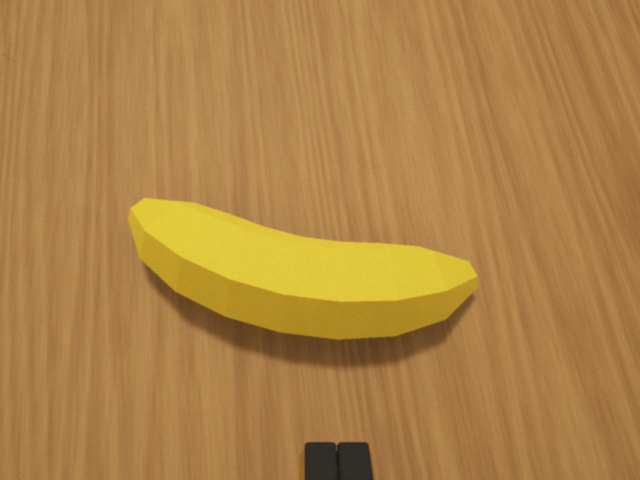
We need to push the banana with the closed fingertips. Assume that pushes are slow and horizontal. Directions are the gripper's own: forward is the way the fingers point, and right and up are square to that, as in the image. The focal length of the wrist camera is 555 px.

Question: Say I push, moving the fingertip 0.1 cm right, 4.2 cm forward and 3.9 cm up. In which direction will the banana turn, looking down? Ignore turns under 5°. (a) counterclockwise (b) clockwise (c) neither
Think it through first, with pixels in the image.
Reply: The push goes from (335, 468) to (335, 272).
In the image, it goes mostly up.
The center of mass is at (294, 272).
The push's line passes right of the center of mass.
Pushing up, right of the center of mass, turns it counterclockwise.
Answer: a

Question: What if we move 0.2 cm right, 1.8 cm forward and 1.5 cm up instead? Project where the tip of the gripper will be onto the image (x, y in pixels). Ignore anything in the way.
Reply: (340, 384)

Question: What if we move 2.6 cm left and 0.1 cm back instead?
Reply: (241, 471)

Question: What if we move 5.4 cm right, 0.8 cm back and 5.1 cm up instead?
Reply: (581, 333)
